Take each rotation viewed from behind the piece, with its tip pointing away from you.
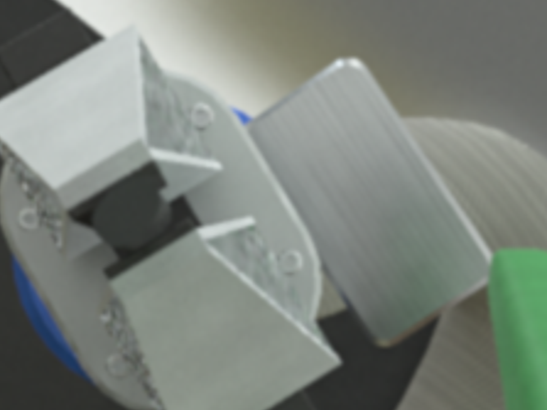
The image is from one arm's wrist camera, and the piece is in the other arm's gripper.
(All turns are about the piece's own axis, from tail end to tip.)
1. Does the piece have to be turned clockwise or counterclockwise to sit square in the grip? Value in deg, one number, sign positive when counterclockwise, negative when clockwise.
19
